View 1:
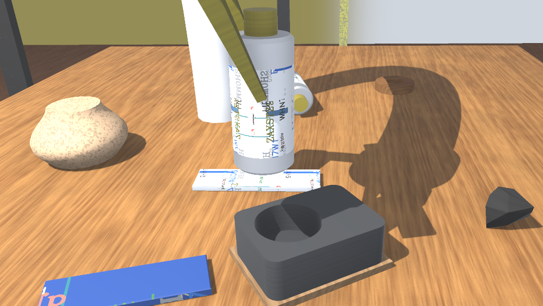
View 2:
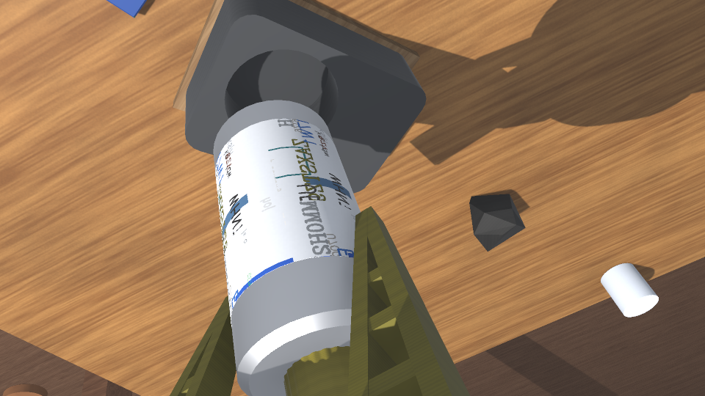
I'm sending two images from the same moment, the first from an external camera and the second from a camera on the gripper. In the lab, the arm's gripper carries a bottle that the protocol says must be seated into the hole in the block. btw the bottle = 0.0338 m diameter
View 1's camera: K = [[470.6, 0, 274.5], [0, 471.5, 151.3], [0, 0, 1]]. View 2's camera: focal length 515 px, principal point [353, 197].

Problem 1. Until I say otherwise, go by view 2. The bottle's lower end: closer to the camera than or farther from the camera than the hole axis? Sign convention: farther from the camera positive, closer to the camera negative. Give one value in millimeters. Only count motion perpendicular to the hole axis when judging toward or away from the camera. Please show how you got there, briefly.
View 2: leading end at [273, 146], hole at [282, 101]
View 1: leading end at [264, 163], hole at [288, 221]
Let g be the gap along the axis, d the offset away from view 2's camera, and s the offset to the right in view 2
s ≈ -5.9 mm
In view 2 it looks 11.9 mm out along the axis: 0.54 g + 0.84 d + 0.02 s = 11.9
In view 1 it looks 32.9 mm out along the axis: 0.83 g - 0.27 d + 0.49 s = 32.9
Solving: g = 39.5 mm, d = -11.1 mm
Answer: -11.1
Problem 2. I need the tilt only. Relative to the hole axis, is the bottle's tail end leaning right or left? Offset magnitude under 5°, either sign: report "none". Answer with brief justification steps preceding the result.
Leading end at [273, 146]
50 mm back along its center line: [305, 281]
If it were straight, that would be at [297, 282]
The difference has a component of 8.4 px right
At about 4.54 px/mm, that's 8.4 / 4.54 = 1.9 mm
Its tail end leans asin(1.9 / 50) = 2° that way, so its leading end points left
Answer: none
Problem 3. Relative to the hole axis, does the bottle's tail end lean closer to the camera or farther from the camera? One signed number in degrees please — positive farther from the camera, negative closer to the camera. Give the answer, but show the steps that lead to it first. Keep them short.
If it were straight, the bottle would be seen about 37° from end-on
It's seen about 38° from end-on
Its tail end leans 38 - 37 = 1° farther from the camera, so its leading end points closer to the camera
Answer: 1
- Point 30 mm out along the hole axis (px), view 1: [286, 177]
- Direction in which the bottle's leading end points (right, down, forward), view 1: [0.01, 0.92, 0.40]
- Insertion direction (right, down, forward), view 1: [0.04, 0.90, 0.43]
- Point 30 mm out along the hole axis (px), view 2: [294, 152]
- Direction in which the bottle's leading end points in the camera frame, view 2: [-0.25, -0.67, 0.70]
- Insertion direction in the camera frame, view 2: [-0.22, -0.67, 0.71]
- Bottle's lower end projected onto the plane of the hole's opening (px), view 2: [260, 77]
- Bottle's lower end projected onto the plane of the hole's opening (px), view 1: [267, 222]
